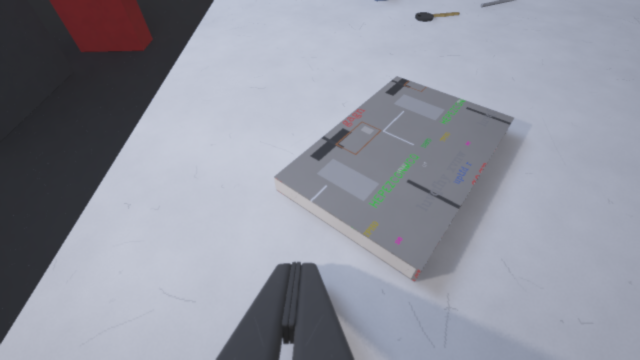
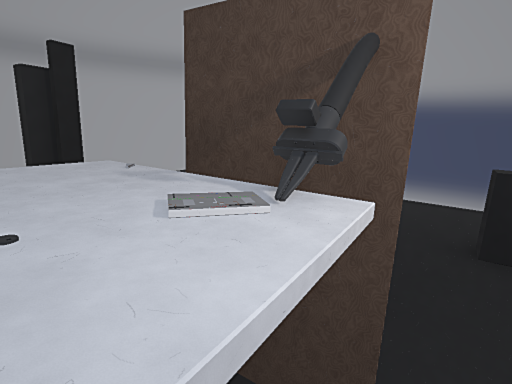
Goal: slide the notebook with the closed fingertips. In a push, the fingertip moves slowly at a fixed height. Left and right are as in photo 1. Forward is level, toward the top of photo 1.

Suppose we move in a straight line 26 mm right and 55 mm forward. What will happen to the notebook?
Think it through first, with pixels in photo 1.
The push goes from (296, 269) to (349, 175).
In photo 1, it goes mostly up.
The center of mass is at (403, 151).
The push's line passes left of the center of mass.
Pushing up, left of the center of mass, turns it clockwise.
Answer: It slides, and turns clockwise by about 5° (seen from above).
